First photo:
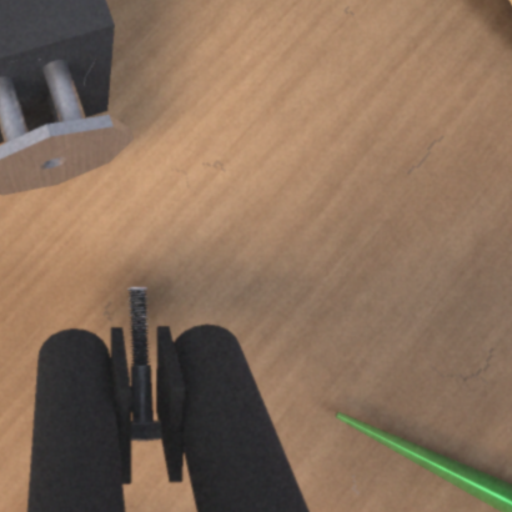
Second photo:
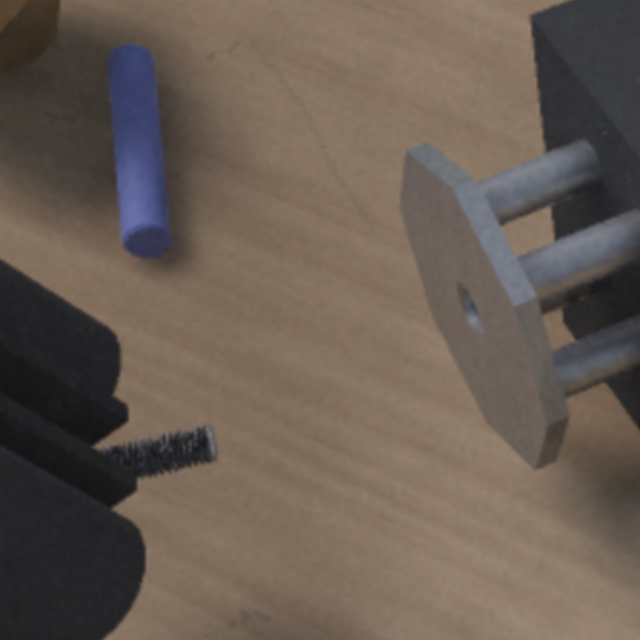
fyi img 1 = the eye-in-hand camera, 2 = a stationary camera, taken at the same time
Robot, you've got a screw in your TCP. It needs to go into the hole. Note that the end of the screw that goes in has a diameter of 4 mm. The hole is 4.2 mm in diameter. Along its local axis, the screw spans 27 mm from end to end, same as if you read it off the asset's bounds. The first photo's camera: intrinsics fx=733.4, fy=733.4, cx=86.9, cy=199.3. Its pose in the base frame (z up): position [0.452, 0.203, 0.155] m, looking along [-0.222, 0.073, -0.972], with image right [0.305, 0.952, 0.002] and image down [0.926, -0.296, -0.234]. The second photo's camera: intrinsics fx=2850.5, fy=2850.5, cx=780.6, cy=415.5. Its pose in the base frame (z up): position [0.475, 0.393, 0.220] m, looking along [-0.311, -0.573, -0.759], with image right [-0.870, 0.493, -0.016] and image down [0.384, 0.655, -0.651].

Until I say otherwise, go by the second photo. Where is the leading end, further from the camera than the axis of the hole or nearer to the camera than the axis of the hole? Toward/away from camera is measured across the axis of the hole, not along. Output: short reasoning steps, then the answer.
The second photo: leading end at [214, 442], hole at [469, 308]
The first photo: leading end at [137, 287], hole at [53, 163]
Let g be the gap along the axis, d the offset away from the second photo's camera, and s the offset downward in the second photo
s ≈ 2.5 mm
In the second photo it looks 26.6 mm out along the axis: 0.97 g + 0.23 d = 26.6
In the first photo it looks 7.9 mm across the axis (right is positive): -0.69 d + 0.72 s = 7.9
Solving: g = 29.5 mm, d = -8.8 mm
Final answer: nearer
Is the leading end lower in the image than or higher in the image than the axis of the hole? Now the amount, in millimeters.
lower, 2.5 mm
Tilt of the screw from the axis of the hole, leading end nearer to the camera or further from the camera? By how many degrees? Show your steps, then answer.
If it were straight, the screw would be seen about 82° from end-on
It's seen about 95° from end-on
Its tail end leans 95 - 82 = 13° further from the camera, so its leading end points nearer to the camera
Final answer: nearer, 13°
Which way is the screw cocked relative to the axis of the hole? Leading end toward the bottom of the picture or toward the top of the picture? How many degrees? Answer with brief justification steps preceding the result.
Leading end at [214, 442]
10 mm back along its center line: [107, 466]
If it were straight, that would be at [113, 484]
The difference has a component of 18.6 px toward the top of the picture
At about 10.85 px/mm, that's 18.6 / 10.85 = 1.7 mm
Its tail end leans asin(1.7 / 10) = 10° that way, so its leading end points toward the bottom of the picture
Final answer: down, 10°
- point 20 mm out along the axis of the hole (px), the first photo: [83, 256]
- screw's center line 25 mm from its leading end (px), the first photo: [143, 426]
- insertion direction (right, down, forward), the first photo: [-0.30, -0.93, 0.22]
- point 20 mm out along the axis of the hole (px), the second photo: [283, 385]
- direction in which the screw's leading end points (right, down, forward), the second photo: [0.97, -0.22, 0.10]
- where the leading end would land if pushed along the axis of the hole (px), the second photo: [498, 324]
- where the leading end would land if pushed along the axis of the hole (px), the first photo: [89, 144]
